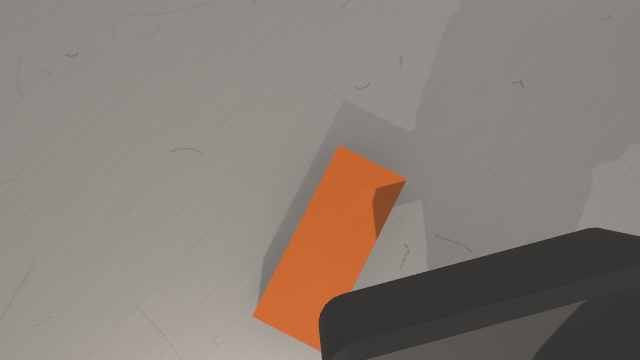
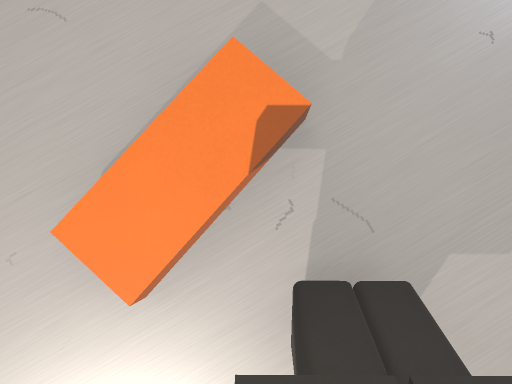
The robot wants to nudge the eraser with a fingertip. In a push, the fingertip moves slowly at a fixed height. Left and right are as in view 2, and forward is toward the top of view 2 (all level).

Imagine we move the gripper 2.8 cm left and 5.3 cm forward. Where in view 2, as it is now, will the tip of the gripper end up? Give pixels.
[229, 89]

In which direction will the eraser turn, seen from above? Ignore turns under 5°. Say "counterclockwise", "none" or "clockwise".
counterclockwise

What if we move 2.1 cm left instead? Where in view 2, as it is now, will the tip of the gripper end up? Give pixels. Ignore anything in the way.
[258, 312]
